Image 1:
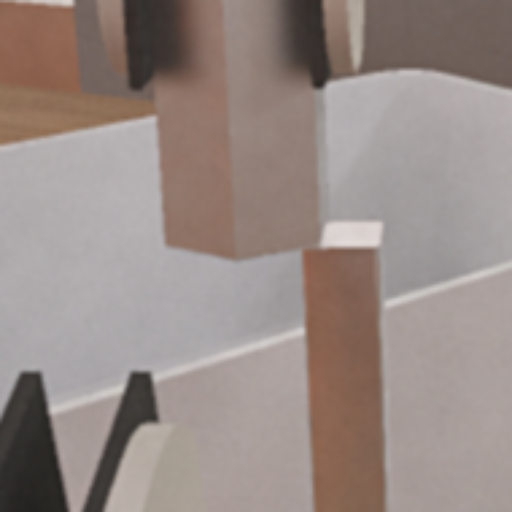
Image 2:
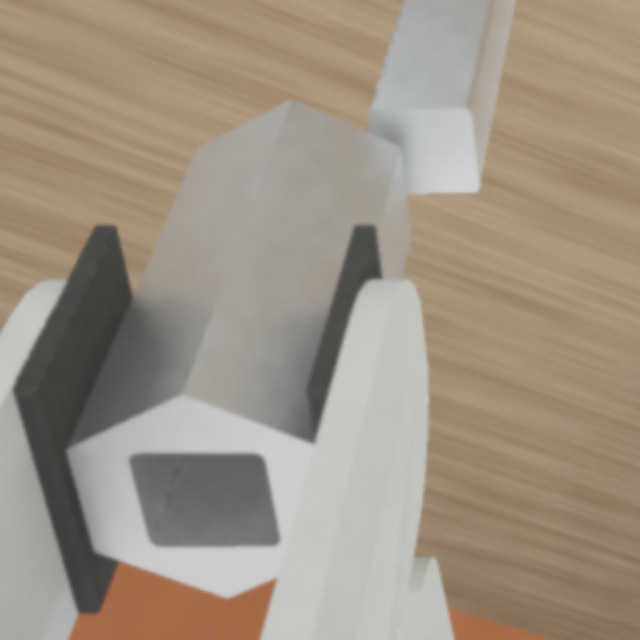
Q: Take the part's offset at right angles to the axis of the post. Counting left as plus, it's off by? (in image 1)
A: 11 mm
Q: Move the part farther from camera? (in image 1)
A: Yes
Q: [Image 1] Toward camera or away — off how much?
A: 2 mm toward the camera.
